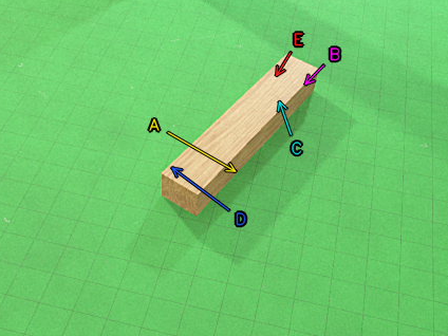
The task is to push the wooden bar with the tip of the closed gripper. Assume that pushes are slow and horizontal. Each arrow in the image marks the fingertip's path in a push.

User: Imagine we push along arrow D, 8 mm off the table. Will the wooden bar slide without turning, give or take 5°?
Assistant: No
